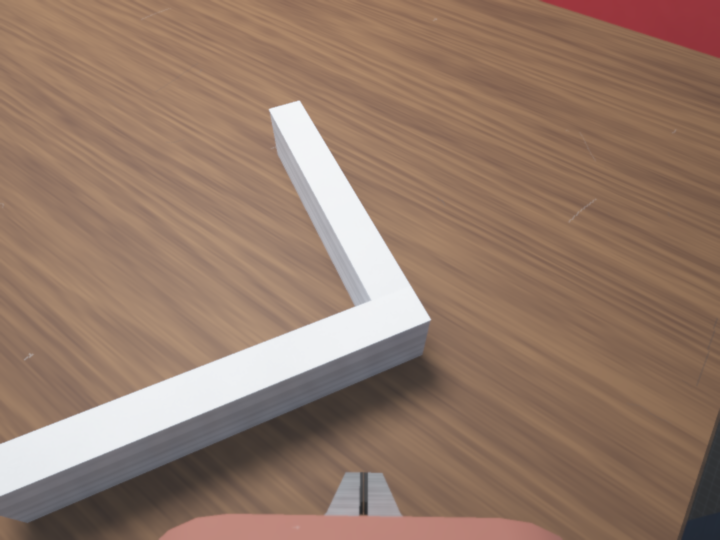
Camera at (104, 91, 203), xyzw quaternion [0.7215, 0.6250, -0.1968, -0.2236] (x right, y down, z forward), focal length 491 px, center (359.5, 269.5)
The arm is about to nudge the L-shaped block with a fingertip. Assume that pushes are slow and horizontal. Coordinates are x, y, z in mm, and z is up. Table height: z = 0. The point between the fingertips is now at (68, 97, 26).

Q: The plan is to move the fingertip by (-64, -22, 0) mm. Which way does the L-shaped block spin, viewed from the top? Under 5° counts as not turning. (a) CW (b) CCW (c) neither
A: c

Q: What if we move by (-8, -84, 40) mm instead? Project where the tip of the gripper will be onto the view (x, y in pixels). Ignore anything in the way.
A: (51, 463)

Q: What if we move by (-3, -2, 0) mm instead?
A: (358, 469)
